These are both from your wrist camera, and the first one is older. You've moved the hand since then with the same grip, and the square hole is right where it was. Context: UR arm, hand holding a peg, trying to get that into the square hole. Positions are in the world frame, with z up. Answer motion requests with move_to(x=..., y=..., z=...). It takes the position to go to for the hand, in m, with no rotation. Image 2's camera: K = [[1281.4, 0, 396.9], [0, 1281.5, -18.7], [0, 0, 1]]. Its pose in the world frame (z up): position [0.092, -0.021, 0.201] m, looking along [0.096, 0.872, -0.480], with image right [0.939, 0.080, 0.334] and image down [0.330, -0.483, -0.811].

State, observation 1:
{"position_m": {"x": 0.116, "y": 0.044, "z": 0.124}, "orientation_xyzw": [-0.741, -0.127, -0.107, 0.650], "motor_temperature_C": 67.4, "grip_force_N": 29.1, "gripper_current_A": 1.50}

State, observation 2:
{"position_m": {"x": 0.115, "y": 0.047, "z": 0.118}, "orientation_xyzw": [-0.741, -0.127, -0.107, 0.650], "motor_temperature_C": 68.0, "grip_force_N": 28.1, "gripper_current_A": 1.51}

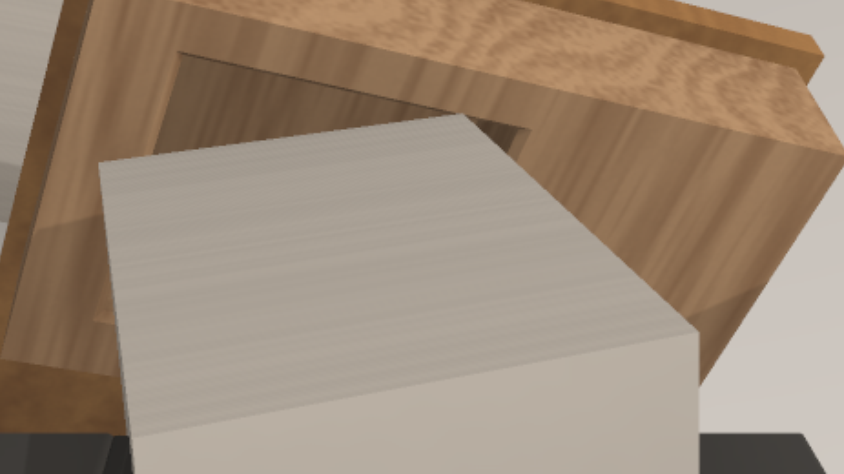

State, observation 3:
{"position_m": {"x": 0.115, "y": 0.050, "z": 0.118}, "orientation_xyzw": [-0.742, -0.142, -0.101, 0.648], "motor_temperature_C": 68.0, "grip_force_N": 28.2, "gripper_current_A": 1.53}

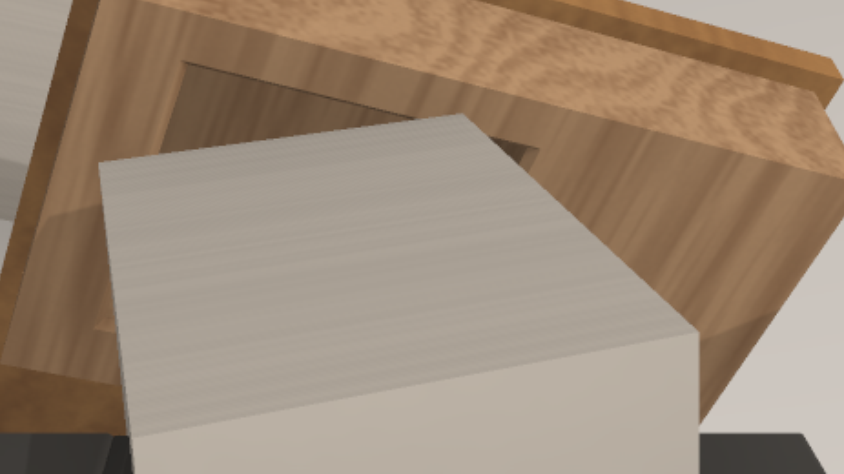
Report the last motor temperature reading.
68.0 C
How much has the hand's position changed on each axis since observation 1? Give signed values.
{"x": -0.001, "y": 0.006, "z": -0.006}
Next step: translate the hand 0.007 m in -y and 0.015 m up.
move_to(x=0.115, y=0.043, z=0.133)
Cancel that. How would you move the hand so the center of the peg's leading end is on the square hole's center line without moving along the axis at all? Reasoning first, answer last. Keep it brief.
Now at {"x": 0.115, "y": 0.050, "z": 0.118}
Move by {"x": 0.001, "y": 0.000, "z": 0.000}
x: 0.115 + 0.001 = 0.116
y: 0.050 + 0.000 = 0.050
z: 0.118 + 0.000 = 0.118
Answer: move_to(x=0.116, y=0.050, z=0.118)
